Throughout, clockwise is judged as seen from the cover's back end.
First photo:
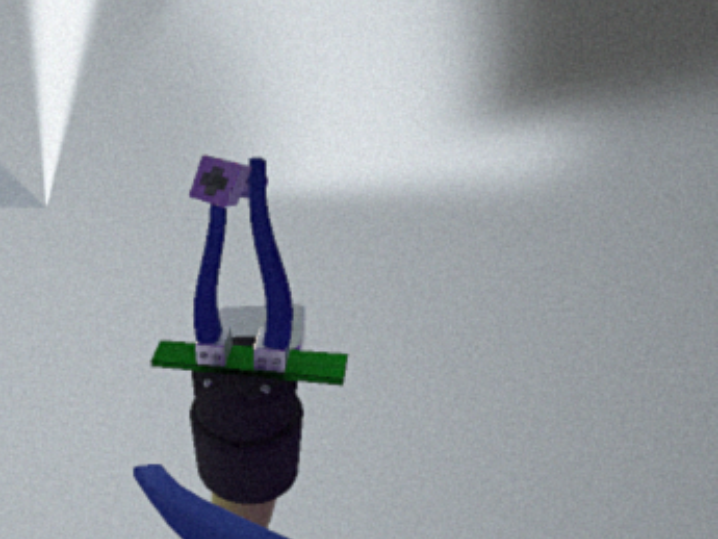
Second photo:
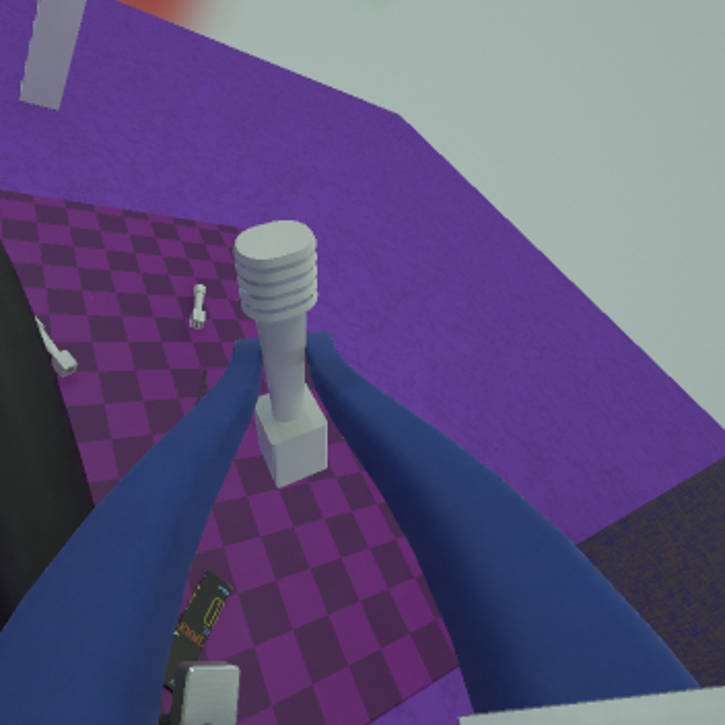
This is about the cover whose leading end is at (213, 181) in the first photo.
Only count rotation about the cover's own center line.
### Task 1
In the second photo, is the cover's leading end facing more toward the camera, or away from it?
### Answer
Away
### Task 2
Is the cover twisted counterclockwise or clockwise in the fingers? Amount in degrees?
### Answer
Counterclockwise, 18°
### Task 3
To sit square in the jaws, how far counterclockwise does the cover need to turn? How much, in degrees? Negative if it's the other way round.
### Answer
-18
